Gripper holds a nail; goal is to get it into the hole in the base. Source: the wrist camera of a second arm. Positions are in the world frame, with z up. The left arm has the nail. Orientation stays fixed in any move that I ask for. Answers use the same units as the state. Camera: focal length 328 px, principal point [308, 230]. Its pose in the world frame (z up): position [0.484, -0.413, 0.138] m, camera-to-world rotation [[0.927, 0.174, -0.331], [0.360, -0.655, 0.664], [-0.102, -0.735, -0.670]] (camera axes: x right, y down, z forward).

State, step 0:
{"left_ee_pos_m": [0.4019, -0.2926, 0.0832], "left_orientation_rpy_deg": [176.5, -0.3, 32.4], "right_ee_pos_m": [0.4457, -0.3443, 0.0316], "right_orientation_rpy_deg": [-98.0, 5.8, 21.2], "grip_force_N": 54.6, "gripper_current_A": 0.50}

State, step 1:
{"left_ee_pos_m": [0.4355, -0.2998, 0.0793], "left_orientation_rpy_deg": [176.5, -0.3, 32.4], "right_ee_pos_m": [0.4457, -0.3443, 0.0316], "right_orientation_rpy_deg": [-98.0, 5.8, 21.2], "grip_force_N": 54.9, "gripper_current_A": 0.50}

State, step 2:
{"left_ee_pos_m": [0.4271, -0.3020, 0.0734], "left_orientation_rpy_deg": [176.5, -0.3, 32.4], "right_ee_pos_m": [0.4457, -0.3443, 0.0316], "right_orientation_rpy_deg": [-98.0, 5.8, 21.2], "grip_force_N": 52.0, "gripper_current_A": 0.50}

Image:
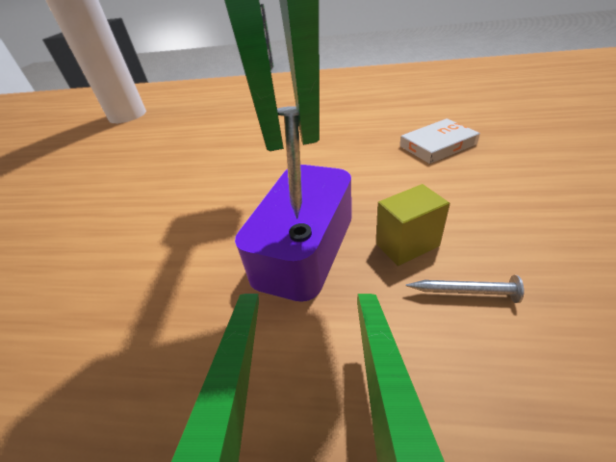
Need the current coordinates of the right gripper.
[0.4457, -0.3443, 0.0316]
